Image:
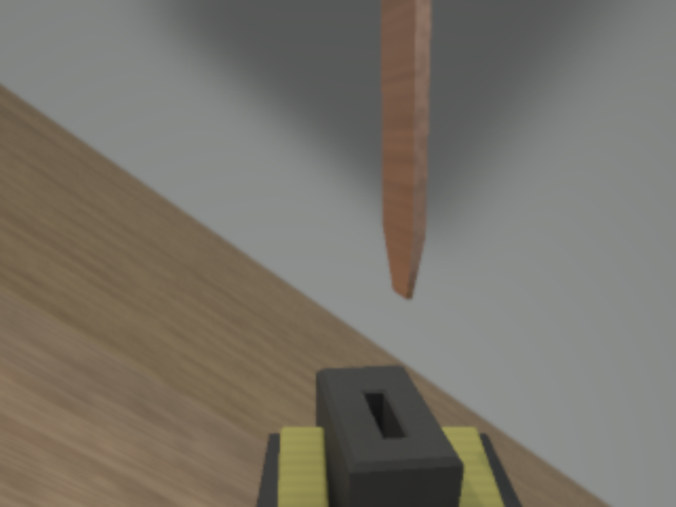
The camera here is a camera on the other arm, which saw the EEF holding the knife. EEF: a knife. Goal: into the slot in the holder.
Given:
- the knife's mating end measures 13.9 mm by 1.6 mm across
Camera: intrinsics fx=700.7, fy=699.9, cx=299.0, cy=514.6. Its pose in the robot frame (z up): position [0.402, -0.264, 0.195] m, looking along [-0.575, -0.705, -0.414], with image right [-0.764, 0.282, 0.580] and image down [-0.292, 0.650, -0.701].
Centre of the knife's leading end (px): (402, 294)
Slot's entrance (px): (384, 412)
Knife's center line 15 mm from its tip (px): (403, 170)
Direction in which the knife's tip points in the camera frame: [0.06, 0.87, 0.48]
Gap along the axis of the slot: 15.8 mm
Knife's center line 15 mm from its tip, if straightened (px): (410, 171)
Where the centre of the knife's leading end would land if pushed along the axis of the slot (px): (394, 403)
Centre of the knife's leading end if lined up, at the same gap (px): (390, 301)
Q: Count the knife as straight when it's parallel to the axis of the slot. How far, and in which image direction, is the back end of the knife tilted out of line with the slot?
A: 3.5° to the left
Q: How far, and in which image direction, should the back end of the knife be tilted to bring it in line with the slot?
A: 3.5° to the right
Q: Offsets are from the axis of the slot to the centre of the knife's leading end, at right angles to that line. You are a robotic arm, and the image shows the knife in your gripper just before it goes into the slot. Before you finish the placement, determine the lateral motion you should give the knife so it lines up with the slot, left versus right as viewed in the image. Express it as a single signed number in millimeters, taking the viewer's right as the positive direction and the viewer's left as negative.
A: -1.5 mm
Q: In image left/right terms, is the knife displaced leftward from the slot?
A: No
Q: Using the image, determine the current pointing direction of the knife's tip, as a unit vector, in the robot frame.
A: [-0.58, 0.24, -0.78]
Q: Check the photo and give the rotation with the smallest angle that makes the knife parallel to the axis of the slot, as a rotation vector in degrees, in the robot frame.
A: [-4, -2, 3]
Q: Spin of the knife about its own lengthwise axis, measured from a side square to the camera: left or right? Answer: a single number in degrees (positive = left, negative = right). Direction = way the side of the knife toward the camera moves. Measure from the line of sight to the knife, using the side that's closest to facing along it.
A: -16.5
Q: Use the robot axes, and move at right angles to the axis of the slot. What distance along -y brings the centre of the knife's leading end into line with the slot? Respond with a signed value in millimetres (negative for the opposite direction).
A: -2.5
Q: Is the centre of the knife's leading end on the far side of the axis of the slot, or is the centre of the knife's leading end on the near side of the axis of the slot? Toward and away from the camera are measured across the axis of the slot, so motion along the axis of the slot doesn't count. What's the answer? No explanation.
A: Far side
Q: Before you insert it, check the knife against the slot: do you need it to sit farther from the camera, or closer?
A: Closer
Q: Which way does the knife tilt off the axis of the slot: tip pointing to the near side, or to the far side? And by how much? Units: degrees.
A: 4.0° to the near side
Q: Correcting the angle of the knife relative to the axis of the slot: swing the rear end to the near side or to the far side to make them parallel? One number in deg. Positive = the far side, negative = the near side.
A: -4.0
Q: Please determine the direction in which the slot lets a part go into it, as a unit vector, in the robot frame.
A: [-0.57, 0.16, -0.81]
